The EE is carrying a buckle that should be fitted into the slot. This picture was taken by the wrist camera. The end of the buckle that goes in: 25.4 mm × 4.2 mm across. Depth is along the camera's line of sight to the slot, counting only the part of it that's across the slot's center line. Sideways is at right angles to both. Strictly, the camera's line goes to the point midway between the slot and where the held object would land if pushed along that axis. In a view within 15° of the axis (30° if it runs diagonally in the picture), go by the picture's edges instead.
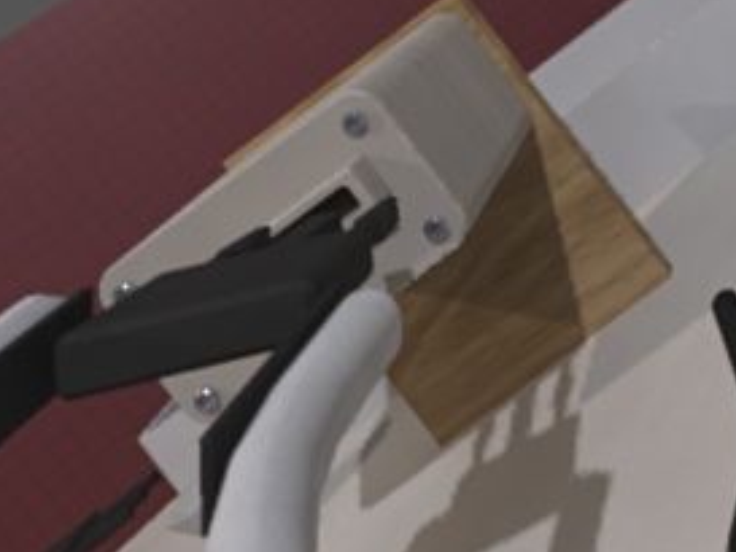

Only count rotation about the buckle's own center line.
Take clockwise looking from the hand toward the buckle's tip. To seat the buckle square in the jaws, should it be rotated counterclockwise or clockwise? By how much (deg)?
10° clockwise
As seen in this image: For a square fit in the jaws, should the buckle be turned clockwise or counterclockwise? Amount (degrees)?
10° clockwise
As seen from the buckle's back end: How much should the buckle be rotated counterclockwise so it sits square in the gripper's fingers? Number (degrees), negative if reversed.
-10
